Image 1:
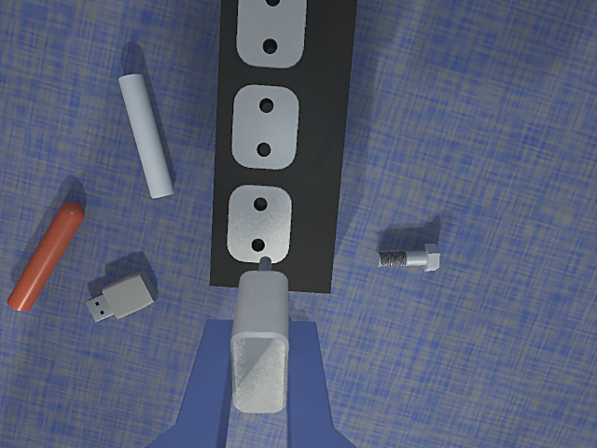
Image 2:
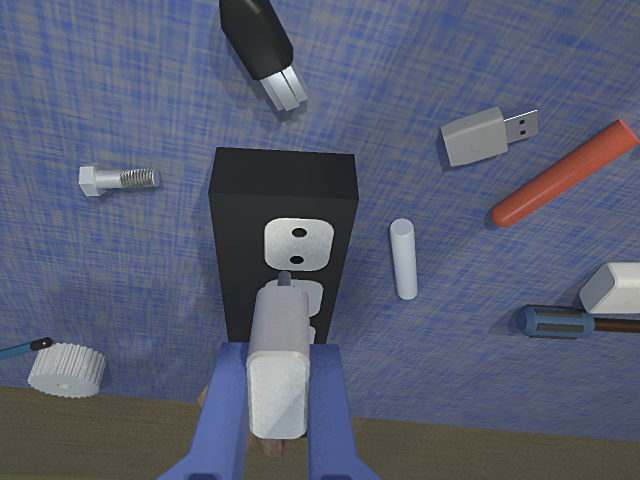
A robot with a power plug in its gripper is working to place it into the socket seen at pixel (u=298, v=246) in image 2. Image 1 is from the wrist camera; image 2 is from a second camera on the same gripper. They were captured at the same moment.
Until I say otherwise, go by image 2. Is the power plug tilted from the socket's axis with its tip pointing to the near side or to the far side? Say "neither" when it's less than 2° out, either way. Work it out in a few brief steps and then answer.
If it were straight, the power plug would be seen about 58° from end-on
It's seen about 38° from end-on
Its back end leans 58 - 38 = 20° to the near side, so its tip points to the far side
So: far side

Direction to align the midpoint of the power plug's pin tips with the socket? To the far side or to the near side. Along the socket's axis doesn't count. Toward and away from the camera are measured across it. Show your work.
Tip at (284, 296), socket at (298, 246)
Gap along the axis ≈ 34.5 mm
Pushed straight in, it lands at (286, 223)
Its miss has a component of 23.1 px to the near side
Scale that way ≈ 1.52 px/mm
Offset = 23.1 / 1.52 = 15.2 mm
So: far side
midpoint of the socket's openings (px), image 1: (259, 224)
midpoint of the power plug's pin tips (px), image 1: (265, 280)
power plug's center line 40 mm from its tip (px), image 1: (260, 363)
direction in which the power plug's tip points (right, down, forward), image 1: [0.00, -0.51, 0.86]
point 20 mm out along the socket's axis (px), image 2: (297, 286)
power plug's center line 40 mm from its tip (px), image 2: (279, 385)
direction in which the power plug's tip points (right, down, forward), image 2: [0.00, -0.51, 0.86]
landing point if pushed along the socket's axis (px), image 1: (268, 257)

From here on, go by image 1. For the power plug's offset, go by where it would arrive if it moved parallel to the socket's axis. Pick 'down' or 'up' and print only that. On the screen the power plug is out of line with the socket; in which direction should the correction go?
up

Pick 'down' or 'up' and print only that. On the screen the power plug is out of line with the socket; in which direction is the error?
down
